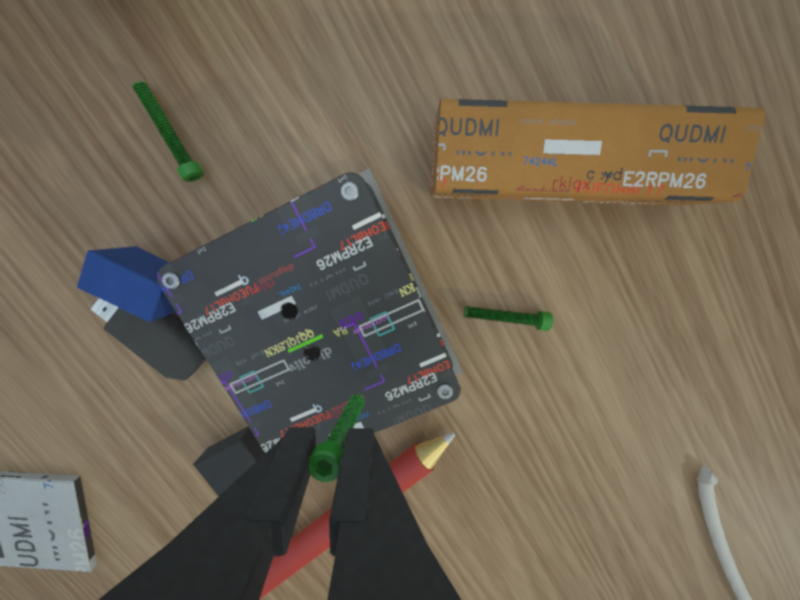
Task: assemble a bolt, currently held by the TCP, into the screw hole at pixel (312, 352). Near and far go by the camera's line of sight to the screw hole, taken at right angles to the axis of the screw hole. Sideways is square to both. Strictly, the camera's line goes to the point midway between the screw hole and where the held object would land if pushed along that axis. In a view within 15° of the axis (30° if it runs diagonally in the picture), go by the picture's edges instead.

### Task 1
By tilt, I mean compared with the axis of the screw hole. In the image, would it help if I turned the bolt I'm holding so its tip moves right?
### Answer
No
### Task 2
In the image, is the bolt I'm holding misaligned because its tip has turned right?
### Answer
Yes
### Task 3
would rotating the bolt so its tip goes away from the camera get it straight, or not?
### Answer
no
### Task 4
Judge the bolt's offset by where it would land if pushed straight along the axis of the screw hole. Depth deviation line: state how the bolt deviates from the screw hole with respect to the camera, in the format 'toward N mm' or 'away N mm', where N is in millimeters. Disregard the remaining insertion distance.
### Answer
away 4.4 mm
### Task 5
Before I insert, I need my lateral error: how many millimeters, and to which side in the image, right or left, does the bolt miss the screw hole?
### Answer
20.3 mm, right
